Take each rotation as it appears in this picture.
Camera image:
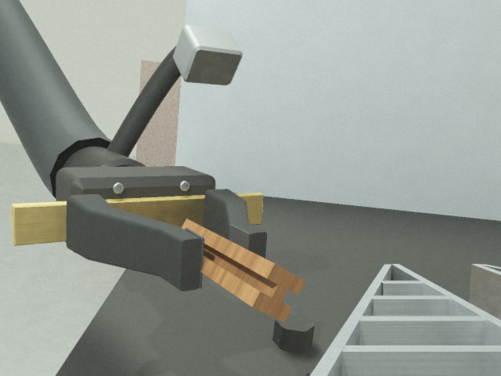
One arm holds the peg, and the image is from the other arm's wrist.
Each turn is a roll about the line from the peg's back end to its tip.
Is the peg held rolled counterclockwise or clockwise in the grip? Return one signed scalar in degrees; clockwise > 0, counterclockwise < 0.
30
